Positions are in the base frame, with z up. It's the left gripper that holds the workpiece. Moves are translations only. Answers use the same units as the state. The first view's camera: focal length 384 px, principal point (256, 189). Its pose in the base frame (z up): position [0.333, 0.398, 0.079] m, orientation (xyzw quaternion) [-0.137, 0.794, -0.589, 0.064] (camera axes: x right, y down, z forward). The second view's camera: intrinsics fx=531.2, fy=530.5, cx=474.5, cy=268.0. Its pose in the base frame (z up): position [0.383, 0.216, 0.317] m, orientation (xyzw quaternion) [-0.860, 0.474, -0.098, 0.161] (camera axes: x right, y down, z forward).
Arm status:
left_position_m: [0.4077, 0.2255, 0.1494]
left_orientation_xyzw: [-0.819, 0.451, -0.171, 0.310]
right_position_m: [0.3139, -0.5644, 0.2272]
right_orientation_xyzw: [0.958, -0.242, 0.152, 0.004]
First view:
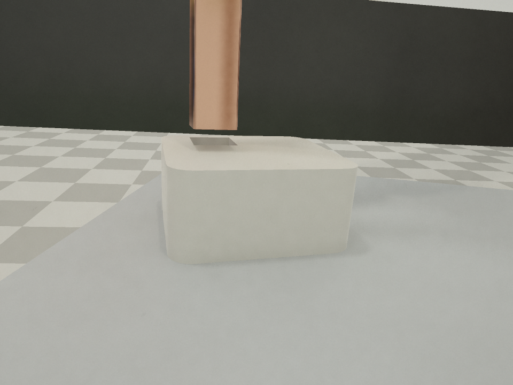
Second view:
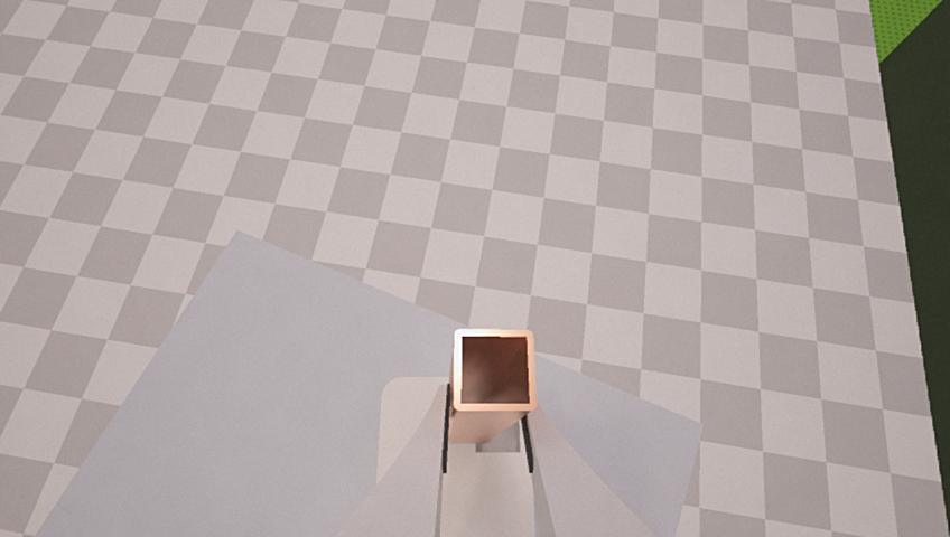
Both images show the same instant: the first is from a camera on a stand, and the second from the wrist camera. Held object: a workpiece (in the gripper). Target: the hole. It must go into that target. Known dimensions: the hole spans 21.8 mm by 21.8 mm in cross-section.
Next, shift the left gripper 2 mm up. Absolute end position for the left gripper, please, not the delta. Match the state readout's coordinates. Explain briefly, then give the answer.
Now at [0.4077, 0.2255, 0.1494]
Move by [0.0000, 0.0000, 0.0020]
x: 0.4077 + 0.0000 = 0.4077
y: 0.2255 + 0.0000 = 0.2255
z: 0.1494 + 0.0020 = 0.1514
=> [0.4077, 0.2255, 0.1514]
